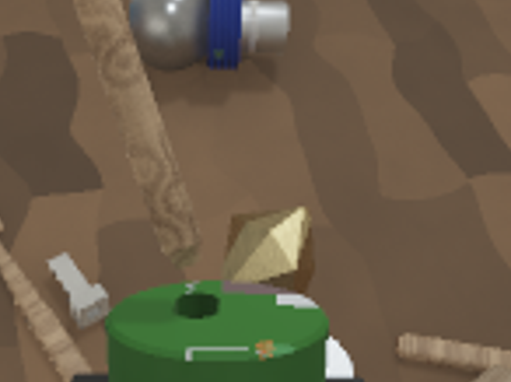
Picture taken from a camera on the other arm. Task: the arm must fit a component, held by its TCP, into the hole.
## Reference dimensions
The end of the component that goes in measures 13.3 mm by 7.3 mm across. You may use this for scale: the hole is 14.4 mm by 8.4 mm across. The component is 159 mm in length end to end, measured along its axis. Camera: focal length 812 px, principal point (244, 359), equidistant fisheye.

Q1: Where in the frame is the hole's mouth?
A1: (196, 305)

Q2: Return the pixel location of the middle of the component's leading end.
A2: (187, 260)

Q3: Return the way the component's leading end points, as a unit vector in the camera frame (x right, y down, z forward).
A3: [0.30, 0.88, 0.37]

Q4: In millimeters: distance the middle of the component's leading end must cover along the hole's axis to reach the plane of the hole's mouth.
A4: 9.7 mm

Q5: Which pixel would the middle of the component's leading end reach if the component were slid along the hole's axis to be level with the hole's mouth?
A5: (188, 311)

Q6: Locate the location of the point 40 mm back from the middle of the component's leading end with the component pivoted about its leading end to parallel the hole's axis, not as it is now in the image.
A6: (187, 34)

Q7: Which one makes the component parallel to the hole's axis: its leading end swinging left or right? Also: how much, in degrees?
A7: left, 19°

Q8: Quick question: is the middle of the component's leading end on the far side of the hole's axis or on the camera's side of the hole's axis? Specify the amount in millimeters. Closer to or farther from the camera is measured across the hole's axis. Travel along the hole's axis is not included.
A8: camera's side, 3.7 mm

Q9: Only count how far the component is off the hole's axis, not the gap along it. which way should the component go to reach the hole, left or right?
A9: right

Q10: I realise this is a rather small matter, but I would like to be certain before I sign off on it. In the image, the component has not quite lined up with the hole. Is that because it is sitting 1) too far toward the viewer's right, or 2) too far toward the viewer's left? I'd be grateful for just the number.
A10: 2

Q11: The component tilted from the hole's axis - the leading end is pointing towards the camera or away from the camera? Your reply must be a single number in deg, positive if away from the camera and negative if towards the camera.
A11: -1

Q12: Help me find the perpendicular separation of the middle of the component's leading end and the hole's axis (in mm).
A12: 4.0 mm
